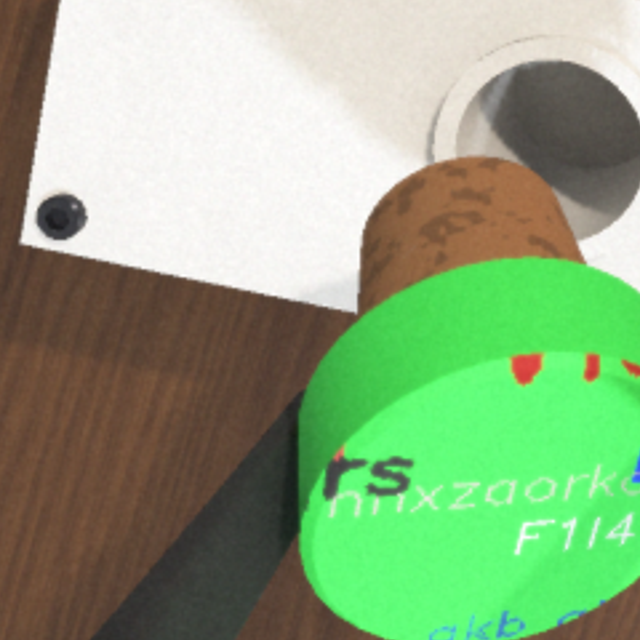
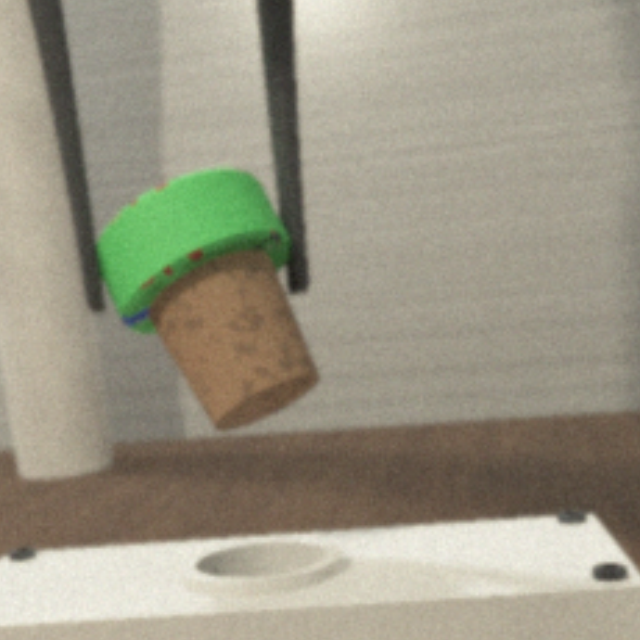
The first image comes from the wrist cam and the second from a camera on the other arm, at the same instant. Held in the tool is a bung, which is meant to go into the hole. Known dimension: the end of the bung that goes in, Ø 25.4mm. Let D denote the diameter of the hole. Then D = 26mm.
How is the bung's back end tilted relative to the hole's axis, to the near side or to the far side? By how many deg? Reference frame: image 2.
20° to the far side
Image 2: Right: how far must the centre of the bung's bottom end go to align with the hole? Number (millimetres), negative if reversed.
-4.4
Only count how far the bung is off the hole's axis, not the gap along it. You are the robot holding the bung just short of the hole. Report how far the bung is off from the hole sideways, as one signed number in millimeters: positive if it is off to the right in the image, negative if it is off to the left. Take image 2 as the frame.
+4.4 mm
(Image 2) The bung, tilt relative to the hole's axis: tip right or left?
Right
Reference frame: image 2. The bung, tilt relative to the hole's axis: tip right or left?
Right
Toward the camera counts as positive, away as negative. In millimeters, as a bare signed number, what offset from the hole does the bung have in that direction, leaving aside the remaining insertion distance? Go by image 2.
-2.2
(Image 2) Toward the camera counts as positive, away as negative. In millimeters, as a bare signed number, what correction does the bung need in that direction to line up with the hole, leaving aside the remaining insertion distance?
2.2
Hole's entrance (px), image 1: (551, 153)
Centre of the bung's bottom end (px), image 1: (464, 237)
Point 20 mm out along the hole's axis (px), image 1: (521, 196)
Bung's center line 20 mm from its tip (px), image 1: (487, 361)
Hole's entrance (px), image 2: (261, 558)
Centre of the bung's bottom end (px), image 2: (267, 403)
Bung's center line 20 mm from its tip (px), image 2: (221, 311)
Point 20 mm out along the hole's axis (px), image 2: (250, 457)
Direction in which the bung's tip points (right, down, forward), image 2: [0.45, 0.89, -0.07]
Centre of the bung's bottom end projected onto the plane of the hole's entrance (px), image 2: (283, 553)
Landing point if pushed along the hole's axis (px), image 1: (518, 166)
